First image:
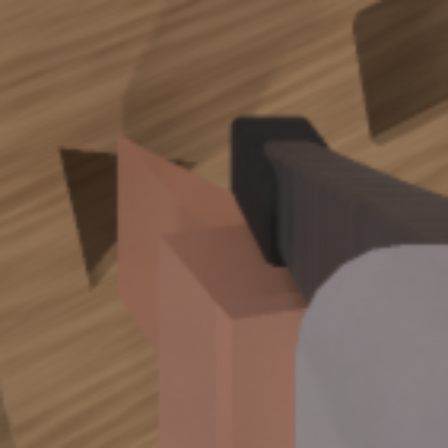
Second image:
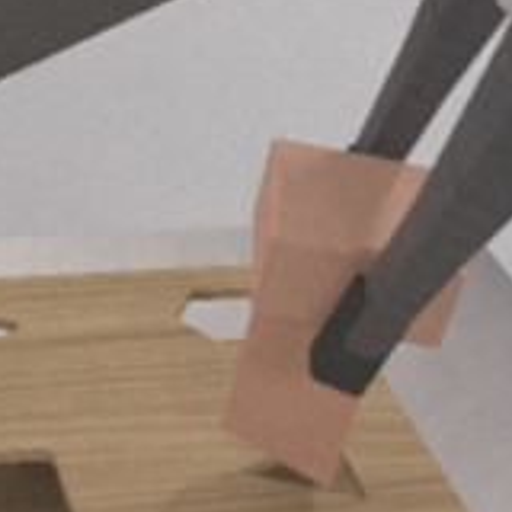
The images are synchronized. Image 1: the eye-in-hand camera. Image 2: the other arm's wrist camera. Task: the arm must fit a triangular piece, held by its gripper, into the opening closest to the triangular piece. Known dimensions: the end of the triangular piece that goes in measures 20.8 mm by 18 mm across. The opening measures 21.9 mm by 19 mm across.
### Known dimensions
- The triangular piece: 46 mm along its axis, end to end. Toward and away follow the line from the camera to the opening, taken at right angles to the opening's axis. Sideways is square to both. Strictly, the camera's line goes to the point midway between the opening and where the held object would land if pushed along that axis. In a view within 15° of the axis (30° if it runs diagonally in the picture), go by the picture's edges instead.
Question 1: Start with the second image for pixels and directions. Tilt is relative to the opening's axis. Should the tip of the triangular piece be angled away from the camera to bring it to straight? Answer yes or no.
no
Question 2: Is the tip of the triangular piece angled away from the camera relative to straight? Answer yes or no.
yes
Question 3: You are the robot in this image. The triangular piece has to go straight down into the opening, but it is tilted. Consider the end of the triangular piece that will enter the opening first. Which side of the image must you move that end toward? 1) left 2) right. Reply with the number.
2
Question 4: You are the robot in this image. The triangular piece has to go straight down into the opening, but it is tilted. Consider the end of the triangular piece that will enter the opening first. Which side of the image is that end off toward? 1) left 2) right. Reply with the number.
1
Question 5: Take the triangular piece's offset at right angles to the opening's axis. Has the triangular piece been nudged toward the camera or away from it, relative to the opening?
Toward it
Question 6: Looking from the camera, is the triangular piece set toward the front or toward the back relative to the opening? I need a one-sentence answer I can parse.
It is set toward the front.
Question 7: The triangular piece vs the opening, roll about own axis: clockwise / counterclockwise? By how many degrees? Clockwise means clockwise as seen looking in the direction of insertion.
clockwise, 15°
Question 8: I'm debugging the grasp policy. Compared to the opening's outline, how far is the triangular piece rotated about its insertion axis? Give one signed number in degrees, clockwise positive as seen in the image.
15°
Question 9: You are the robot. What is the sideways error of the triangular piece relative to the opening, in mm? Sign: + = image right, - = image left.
-4 mm
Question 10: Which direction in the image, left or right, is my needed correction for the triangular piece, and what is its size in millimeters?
Right, 4 mm
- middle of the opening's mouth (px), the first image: (116, 200)
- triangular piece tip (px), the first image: (161, 210)
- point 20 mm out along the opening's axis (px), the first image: (198, 292)
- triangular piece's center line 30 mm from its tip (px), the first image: (276, 342)
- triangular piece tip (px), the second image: (292, 441)
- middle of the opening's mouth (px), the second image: (312, 466)
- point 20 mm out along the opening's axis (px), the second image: (326, 360)
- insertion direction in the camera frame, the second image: [-0.05, 0.82, 0.57]
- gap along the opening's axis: 5 mm
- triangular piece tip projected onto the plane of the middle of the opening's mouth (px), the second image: (289, 467)
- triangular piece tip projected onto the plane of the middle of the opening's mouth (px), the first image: (142, 190)
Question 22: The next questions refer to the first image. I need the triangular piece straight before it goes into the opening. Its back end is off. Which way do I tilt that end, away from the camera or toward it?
Away from the camera.
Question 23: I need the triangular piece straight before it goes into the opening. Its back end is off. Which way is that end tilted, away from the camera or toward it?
Toward the camera.
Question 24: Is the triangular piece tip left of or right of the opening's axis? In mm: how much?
right, 3 mm
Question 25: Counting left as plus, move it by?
3 mm
